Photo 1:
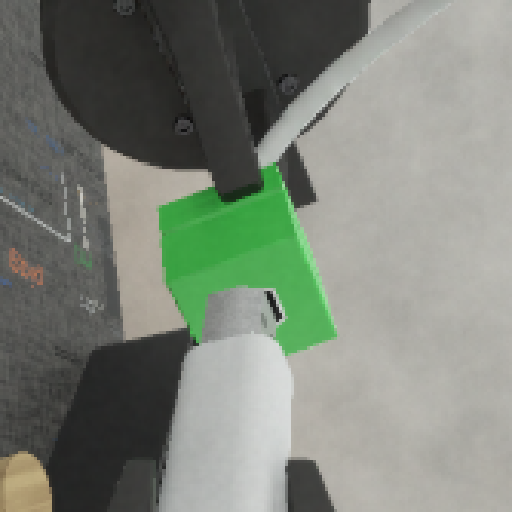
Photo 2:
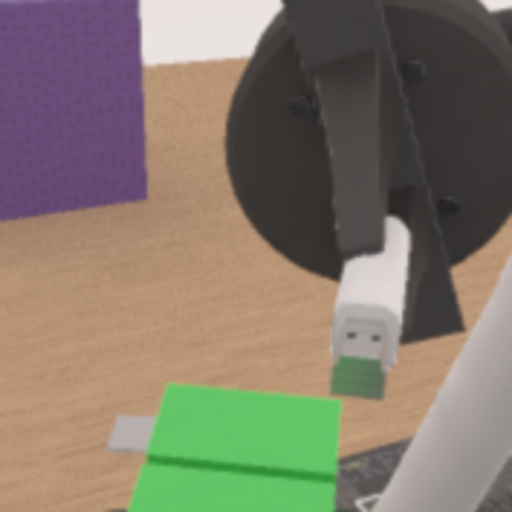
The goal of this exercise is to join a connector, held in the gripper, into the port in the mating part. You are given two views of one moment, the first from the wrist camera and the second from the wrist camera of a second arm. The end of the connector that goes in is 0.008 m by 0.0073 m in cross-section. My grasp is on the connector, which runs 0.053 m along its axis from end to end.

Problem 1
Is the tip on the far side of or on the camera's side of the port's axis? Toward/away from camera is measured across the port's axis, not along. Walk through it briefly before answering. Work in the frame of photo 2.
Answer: Photo 2: tip at (358, 377), port at (252, 449)
Photo 1: tip at (244, 309), port at (254, 312)
Let g be the gap along the axis, d the offset away from photo 2's camera, and s the offset to the right in photo 2
s ≈ 13.3 mm
In photo 2 it looks 12.9 mm out along the axis: 0.72 g - 0.7 d + 0.05 s = 12.9
In photo 1 it looks -1.3 mm across the axis (right is positive): -0.98 d - 0.22 s = -1.3
Solving: g = 15.4 mm, d = -1.7 mm
=> camera's side
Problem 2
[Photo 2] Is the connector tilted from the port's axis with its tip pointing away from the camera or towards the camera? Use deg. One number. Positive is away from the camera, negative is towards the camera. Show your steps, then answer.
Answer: Tip at (358, 377)
30 mm back along its center line: (373, 290)
If it were straight, that would be at (364, 263)
The difference has a component of 23.6 px away from the camera
At about 4.83 px/mm, that's 23.6 / 4.83 = 4.9 mm
Its back end leans asin(4.9 / 30) = 9° that way, so its tip points towards the camera
=> -9
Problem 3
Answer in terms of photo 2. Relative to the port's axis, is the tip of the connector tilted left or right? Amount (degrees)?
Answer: left, 4°
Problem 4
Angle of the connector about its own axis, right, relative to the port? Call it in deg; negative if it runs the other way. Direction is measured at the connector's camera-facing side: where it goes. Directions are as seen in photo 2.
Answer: -1
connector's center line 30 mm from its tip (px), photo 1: (227, 476)
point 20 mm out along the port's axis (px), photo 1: (272, 400)
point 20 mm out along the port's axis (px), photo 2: (269, 355)
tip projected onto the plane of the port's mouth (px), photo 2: (354, 453)
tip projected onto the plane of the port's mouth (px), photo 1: (231, 245)
